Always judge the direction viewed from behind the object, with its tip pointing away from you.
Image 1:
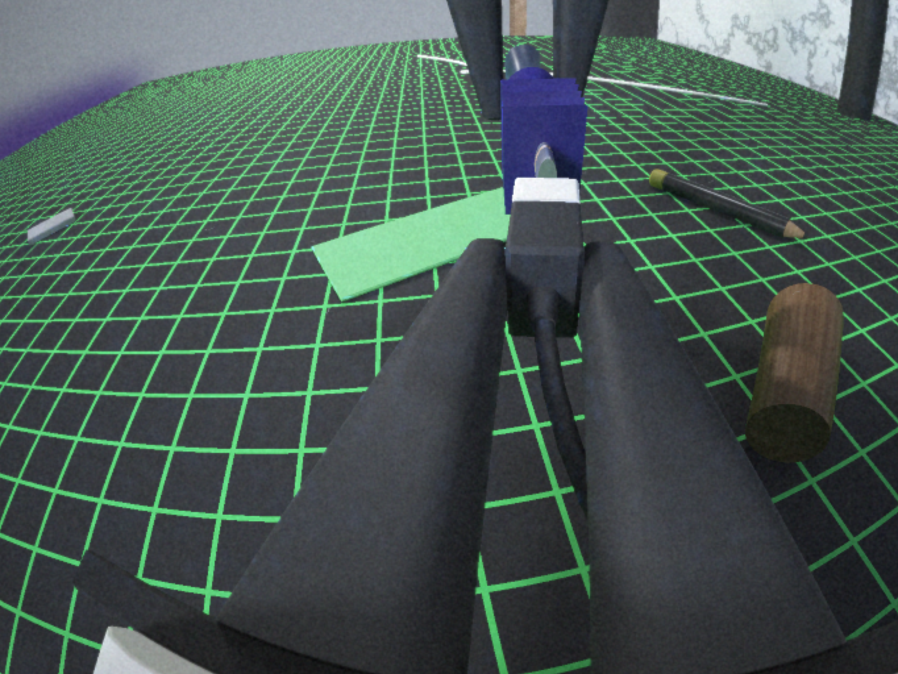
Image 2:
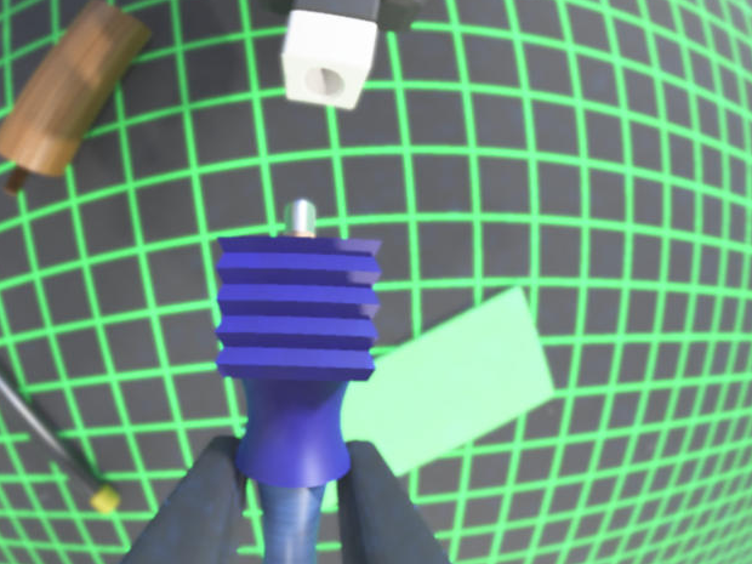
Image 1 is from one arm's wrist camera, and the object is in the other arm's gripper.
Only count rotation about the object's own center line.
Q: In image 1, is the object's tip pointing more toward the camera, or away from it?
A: toward
